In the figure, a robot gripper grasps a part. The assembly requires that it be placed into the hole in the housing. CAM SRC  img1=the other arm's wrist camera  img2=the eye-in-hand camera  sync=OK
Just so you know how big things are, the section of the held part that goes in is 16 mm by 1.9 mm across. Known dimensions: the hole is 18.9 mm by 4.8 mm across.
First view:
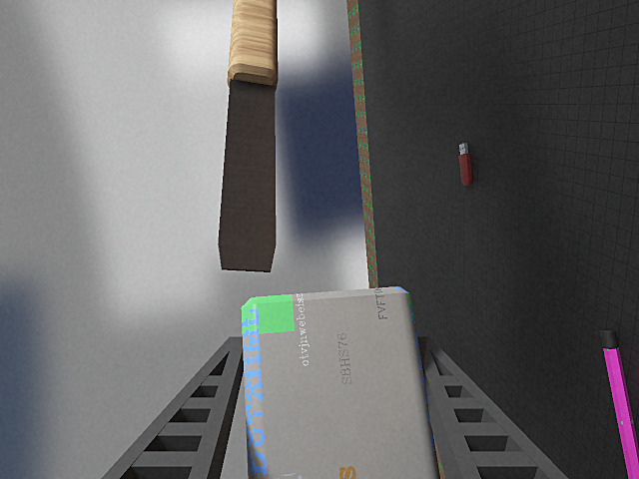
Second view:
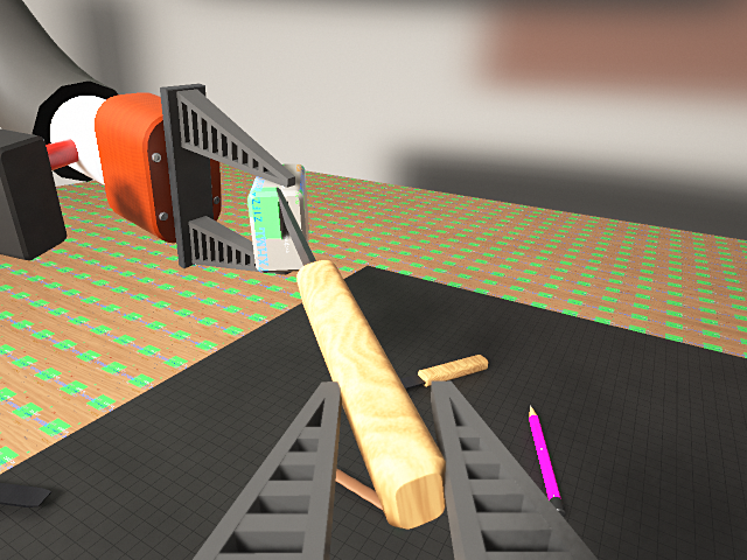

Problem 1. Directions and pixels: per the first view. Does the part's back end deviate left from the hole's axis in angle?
No
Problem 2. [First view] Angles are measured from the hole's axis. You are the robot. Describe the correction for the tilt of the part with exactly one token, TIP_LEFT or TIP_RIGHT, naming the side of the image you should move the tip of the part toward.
TIP_RIGHT
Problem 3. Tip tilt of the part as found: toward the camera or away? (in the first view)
As found, the tip is tilted 12° toward the camera.
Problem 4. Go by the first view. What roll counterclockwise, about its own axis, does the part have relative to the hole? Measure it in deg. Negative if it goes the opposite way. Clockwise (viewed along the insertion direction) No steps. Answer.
+9
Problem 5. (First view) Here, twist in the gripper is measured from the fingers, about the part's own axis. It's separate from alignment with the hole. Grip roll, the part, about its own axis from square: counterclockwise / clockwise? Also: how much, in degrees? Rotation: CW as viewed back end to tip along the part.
Counterclockwise, 8 deg
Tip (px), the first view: (246, 270)
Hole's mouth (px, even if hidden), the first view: (296, 304)
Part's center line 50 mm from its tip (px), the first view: (250, 134)
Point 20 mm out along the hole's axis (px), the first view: (290, 233)
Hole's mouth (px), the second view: (284, 220)
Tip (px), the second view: (280, 201)
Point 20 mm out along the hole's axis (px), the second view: (282, 236)
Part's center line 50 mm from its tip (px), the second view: (303, 250)
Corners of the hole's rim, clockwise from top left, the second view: (277, 201), (288, 201), (291, 239), (281, 239)
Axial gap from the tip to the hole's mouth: 10.1 mm
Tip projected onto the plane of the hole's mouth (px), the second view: (281, 194)
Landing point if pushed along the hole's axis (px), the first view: (247, 307)
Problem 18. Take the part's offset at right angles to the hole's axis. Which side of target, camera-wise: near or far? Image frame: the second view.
Near.
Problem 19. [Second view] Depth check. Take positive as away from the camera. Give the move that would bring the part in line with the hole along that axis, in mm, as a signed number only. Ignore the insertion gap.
+12.3
